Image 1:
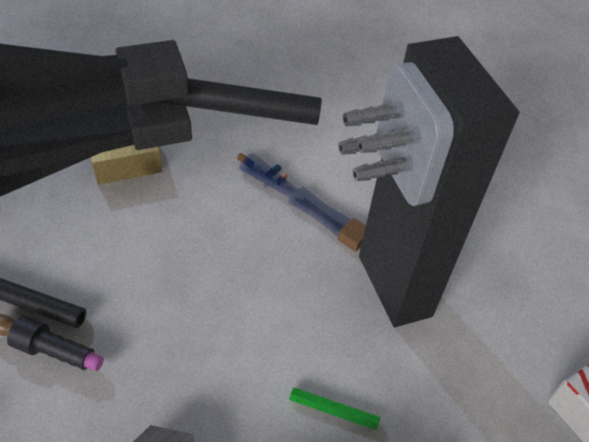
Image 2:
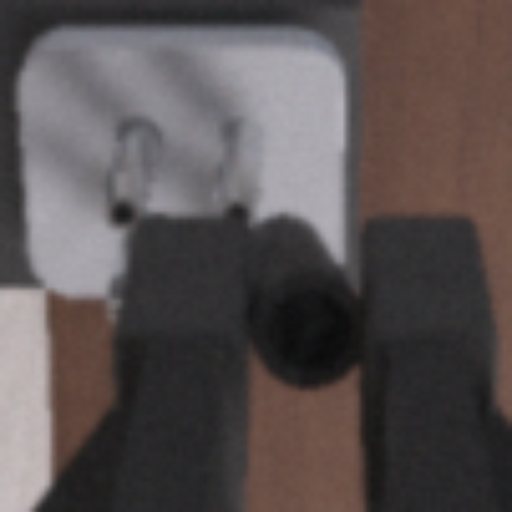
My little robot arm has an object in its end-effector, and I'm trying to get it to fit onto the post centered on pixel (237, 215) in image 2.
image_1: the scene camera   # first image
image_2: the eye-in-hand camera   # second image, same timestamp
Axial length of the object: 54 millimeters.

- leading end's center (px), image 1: [319, 111]
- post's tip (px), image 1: [345, 119]
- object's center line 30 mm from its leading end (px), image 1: [219, 97]
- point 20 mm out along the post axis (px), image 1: [283, 131]
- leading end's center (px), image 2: [283, 254]
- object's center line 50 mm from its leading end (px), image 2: [307, 323]
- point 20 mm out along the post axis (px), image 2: [229, 315]
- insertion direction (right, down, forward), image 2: [0.02, -0.39, 0.92]
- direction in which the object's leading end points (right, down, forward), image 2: [-0.03, 0.01, 1.00]
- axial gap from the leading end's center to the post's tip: 8.8 mm
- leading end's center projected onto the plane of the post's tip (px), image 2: [284, 213]
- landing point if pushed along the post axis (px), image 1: [347, 106]
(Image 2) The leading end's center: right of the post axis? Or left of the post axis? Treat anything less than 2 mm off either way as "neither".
right
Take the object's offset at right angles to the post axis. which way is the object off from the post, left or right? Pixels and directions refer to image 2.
right
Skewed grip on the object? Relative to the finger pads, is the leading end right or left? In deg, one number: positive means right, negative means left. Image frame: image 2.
-2.7
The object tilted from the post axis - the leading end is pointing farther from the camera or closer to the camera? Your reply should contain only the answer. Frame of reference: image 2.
farther
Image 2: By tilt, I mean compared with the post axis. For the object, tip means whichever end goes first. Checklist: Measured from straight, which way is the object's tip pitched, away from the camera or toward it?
The tip is pitched 24.0° away from the camera.
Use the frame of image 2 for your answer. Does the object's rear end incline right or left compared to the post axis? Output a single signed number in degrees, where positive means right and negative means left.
1.4
